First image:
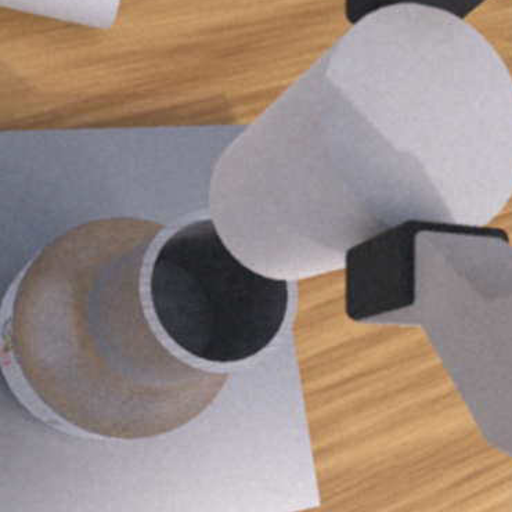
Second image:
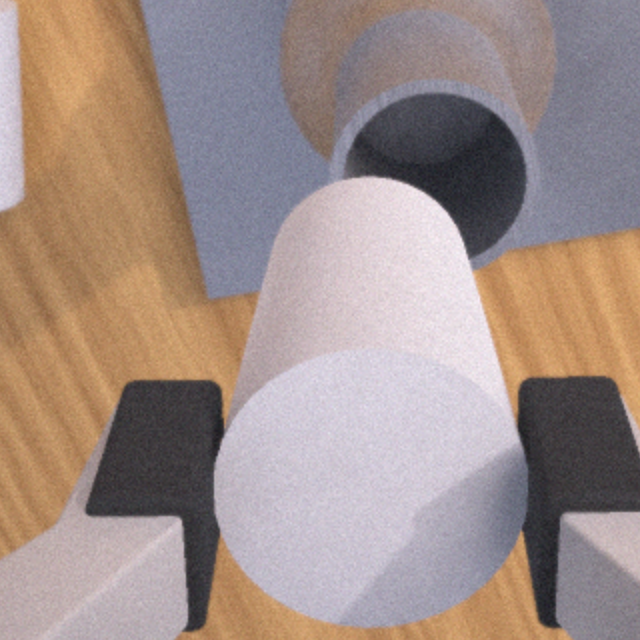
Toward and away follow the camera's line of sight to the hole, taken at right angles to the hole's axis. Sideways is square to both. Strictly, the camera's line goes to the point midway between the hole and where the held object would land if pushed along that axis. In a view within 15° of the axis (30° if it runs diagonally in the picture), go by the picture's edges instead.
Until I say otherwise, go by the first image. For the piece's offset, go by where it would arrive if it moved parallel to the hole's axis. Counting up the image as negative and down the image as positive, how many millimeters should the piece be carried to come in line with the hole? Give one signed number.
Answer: +8.5 mm
